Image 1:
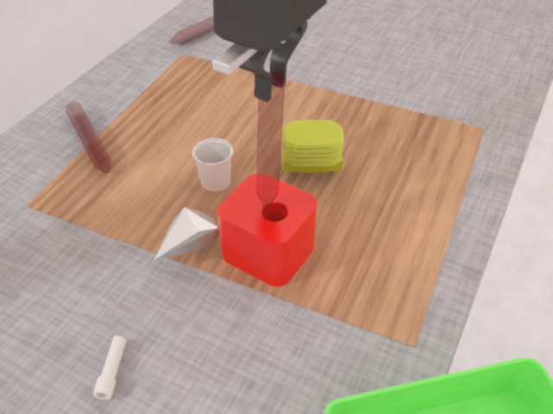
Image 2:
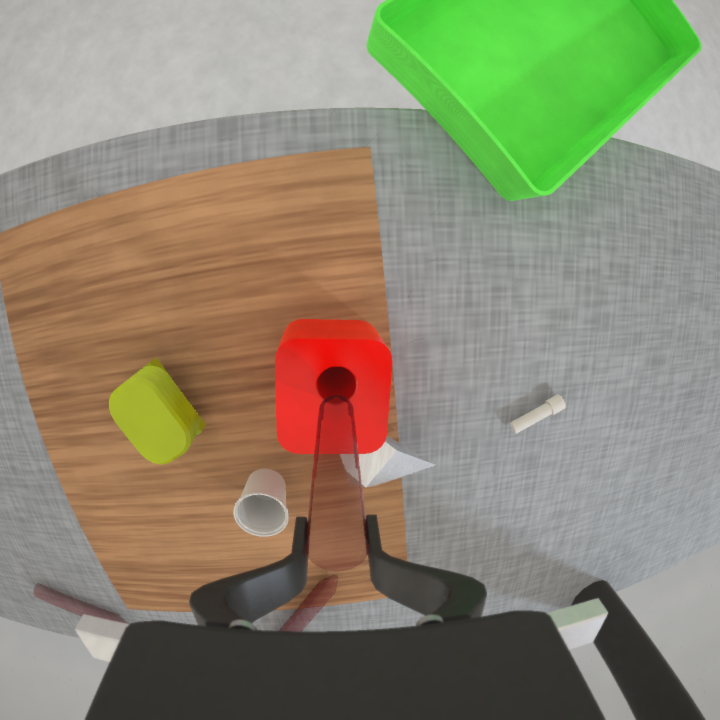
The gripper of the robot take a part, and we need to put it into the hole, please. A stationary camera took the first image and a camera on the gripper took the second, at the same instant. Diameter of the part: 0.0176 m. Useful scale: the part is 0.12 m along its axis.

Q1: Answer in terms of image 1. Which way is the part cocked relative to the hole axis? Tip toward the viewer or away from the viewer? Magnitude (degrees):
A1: toward, 1°

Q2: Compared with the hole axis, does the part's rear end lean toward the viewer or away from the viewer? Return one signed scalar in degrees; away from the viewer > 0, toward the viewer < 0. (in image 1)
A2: 1

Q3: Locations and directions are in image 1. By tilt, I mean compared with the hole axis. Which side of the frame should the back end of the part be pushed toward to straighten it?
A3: Left

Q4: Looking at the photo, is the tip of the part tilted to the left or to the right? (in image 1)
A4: To the left.

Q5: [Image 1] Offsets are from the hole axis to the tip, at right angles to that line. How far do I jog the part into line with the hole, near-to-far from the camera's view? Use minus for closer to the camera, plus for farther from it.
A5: -4 mm

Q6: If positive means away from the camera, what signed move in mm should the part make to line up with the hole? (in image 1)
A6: -4 mm

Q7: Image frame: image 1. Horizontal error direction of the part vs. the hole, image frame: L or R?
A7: L

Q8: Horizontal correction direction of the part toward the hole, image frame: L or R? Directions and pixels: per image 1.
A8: R
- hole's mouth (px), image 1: (274, 211)
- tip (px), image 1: (266, 206)
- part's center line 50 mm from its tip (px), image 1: (268, 158)
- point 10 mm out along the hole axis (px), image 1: (274, 202)
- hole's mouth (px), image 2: (336, 385)
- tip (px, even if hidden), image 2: (336, 400)
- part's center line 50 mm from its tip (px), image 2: (336, 440)
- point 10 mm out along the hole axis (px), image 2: (337, 392)
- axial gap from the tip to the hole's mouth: 2 mm
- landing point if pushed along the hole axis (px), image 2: (336, 399)
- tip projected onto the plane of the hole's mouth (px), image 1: (266, 207)

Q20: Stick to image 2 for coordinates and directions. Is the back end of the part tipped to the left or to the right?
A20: left

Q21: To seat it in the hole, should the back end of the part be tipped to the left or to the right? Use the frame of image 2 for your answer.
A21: right

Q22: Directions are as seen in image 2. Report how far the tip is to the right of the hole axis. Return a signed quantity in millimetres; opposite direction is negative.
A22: -1
